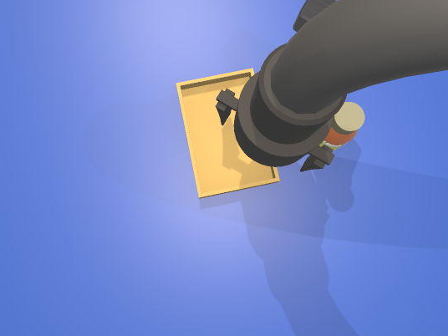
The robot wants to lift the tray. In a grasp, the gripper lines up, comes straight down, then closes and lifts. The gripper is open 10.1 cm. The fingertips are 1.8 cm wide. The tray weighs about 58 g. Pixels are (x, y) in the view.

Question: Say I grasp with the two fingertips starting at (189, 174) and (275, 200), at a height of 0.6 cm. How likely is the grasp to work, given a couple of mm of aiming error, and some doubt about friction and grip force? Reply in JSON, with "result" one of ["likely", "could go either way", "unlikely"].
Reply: {"result": "unlikely"}
